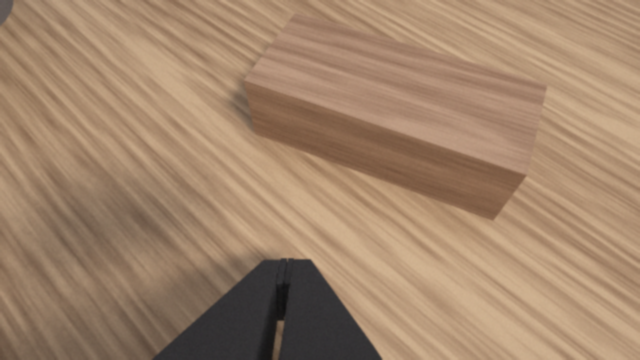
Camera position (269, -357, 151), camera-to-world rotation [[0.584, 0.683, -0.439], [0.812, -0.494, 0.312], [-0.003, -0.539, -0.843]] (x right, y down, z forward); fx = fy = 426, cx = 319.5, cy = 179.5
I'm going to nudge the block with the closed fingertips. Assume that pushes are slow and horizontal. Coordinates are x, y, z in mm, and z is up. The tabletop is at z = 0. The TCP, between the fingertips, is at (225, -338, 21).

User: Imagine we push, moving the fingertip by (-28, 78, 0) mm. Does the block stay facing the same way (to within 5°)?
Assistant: No

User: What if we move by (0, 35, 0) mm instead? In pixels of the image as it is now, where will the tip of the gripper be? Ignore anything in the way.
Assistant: (372, 217)
